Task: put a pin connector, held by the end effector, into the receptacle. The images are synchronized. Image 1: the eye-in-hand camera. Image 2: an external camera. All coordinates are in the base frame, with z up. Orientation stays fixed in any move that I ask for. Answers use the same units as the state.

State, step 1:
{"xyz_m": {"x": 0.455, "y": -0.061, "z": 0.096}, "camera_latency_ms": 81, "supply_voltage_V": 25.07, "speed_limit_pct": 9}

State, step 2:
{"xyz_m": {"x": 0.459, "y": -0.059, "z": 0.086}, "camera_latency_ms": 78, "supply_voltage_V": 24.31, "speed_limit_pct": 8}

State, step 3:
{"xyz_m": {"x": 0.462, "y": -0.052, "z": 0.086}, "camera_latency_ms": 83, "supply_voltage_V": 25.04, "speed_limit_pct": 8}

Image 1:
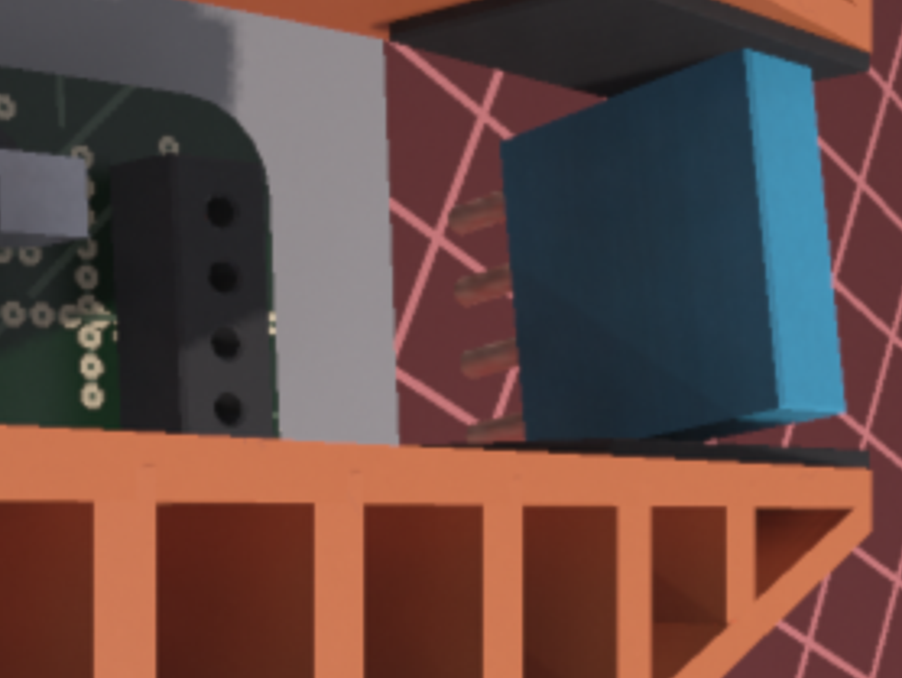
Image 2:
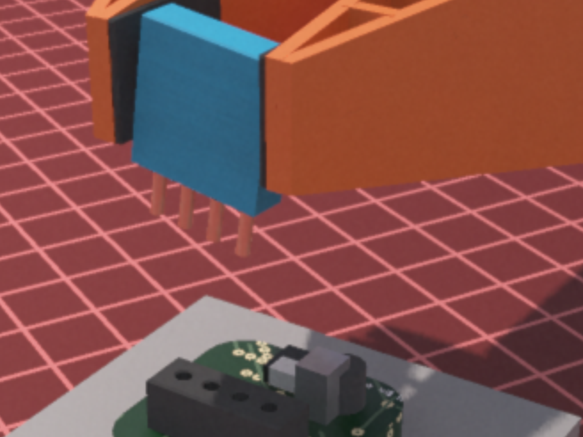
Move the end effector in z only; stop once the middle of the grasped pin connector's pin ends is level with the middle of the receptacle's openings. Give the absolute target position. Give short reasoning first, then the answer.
Now at {"x": 0.462, "y": -0.052, "z": 0.086}
Move by {"x": 0.000, "y": 0.000, "z": -0.026}
x: 0.462 + 0.000 = 0.462
y: -0.052 + 0.000 = -0.052
z: 0.086 - 0.026 = 0.060
Answer: {"x": 0.462, "y": -0.052, "z": 0.060}

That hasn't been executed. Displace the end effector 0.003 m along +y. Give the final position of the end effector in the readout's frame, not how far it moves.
{"x": 0.462, "y": -0.049, "z": 0.086}
